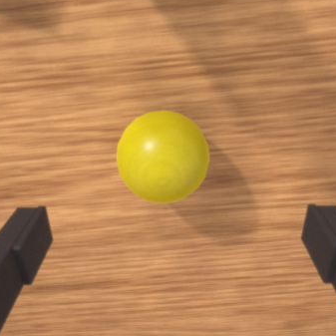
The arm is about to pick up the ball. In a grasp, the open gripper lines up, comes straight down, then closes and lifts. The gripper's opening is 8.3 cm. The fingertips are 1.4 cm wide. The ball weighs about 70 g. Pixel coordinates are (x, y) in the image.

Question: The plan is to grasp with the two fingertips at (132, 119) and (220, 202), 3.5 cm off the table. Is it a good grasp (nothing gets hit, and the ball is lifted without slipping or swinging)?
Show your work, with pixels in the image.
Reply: Way in: clear.
The fingers overlap it by 2.5 cm from their tips.
Width at the pads: 5.8 cm
Once gripped, the pads press on it about 10° from head-on.
Weight: about 70 g
Center of mass: (163, 157), 0.7 cm horizontally from the middle of where it's gripped
The pads can hold that.
Answer: Yes
